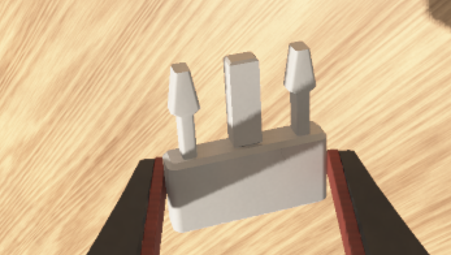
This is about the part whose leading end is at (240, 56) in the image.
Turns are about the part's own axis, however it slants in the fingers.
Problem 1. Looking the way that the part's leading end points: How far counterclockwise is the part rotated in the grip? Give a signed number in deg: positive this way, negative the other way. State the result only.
-16.6

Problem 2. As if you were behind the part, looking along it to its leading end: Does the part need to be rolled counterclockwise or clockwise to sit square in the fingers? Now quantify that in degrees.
Counterclockwise, 16.6°

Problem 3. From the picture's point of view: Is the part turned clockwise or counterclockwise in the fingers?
Counterclockwise
